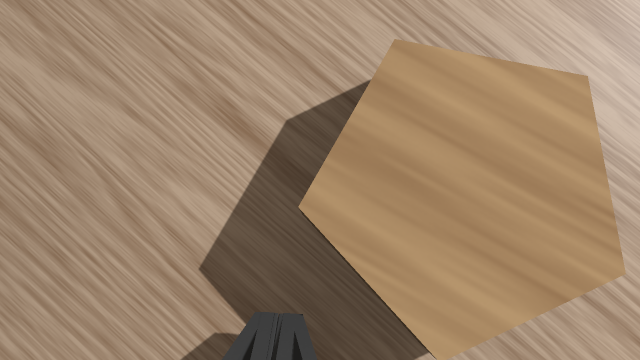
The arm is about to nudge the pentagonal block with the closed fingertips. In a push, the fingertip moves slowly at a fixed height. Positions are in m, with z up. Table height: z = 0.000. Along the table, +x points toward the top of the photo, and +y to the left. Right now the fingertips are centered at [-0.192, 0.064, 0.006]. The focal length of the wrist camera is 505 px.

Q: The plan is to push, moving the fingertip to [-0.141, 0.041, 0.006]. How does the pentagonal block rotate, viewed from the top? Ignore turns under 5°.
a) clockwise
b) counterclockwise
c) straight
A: a
